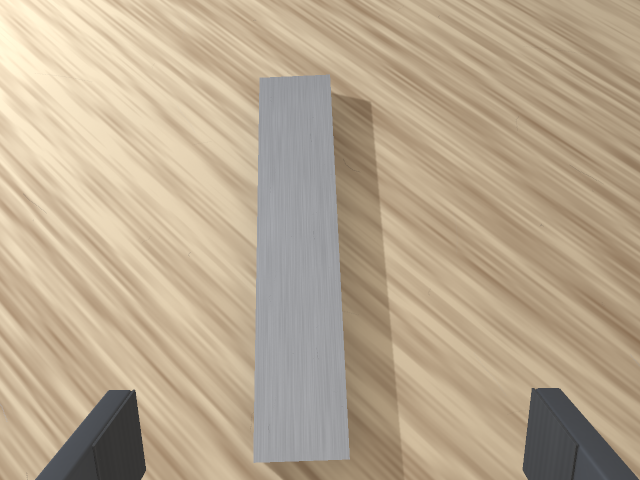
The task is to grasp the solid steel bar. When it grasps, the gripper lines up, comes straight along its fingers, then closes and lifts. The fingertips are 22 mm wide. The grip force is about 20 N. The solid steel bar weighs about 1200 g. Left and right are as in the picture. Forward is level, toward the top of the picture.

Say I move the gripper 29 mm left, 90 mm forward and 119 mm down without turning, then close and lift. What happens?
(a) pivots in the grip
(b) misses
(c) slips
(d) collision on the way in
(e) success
e

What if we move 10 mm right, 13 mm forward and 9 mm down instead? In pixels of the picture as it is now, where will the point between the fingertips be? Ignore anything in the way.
(370, 375)

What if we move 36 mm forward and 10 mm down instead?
(330, 287)
